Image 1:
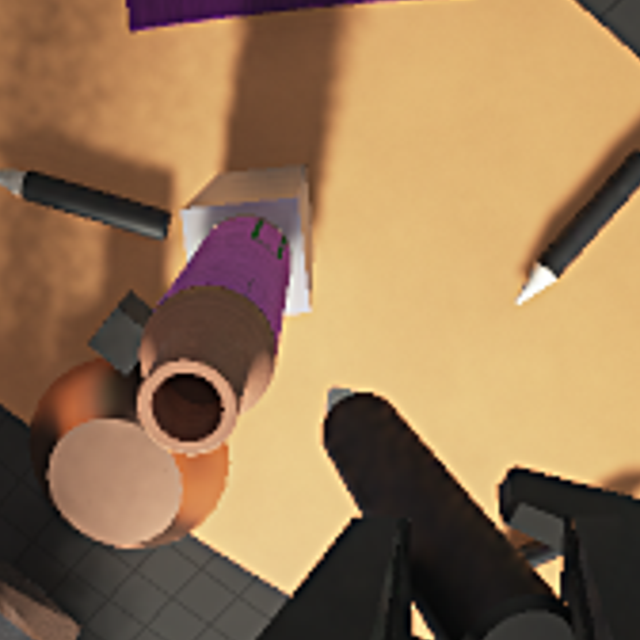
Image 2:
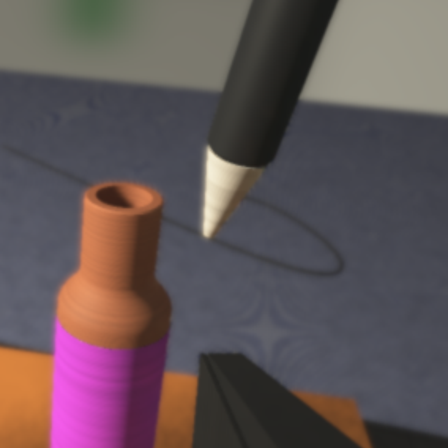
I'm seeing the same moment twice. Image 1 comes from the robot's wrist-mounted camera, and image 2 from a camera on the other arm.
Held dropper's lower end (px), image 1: [334, 392]
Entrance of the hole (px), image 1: [187, 407]
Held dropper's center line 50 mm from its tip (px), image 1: [437, 539]
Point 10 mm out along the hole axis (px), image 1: [177, 432]
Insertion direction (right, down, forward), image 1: [-0.16, -0.30, 0.94]
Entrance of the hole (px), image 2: [124, 196]
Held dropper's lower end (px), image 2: [209, 234]
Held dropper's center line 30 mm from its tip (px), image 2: [268, 71]
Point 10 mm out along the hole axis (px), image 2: [128, 149]
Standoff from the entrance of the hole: 1.5 mm
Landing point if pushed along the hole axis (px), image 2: [207, 242]
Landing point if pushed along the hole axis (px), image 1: [334, 389]

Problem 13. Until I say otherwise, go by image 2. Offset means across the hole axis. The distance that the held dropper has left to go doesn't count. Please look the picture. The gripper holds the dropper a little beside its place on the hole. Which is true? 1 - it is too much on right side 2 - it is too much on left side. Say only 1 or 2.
1

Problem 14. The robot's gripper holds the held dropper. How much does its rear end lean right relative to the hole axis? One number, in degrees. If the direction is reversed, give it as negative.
9

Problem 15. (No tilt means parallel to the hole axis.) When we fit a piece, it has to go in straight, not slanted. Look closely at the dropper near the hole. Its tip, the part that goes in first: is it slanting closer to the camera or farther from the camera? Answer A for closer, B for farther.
B

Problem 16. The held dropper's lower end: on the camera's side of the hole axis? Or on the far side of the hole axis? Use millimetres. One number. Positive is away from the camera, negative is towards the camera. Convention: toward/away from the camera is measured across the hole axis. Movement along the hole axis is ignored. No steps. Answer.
-16.3

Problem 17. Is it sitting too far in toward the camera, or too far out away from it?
Too far in toward the camera

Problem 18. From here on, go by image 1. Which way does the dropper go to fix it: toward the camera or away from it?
Away from the camera, 7.5 mm.

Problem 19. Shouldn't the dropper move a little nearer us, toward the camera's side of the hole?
No

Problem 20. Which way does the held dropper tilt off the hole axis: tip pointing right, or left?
Left
